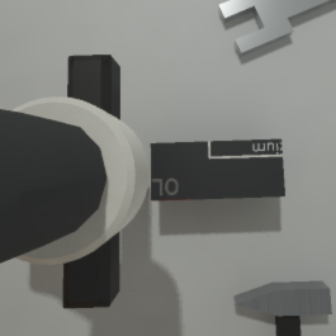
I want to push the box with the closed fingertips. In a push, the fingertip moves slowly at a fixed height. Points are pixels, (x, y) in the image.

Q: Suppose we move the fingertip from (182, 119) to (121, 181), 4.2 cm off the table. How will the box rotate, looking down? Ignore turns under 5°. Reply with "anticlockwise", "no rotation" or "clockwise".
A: anticlockwise
